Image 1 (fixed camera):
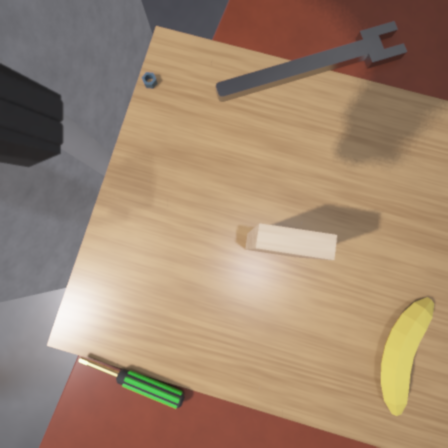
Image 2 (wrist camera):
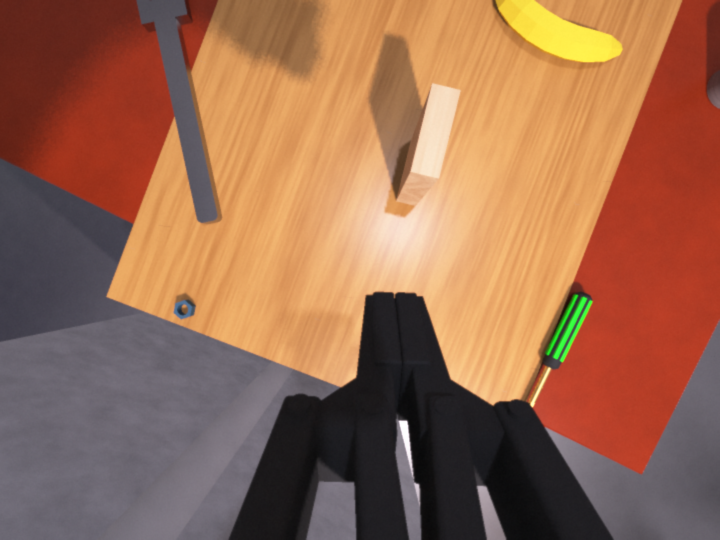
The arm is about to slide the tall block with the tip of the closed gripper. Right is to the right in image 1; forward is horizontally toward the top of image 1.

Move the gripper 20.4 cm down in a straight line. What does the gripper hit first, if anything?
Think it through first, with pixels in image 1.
Path of the gripper's tip: (43, 132) to (173, 218)
Height above the table: 23.2 cm to 2.8 cm
Nothing is in the way.
Answer: Nothing
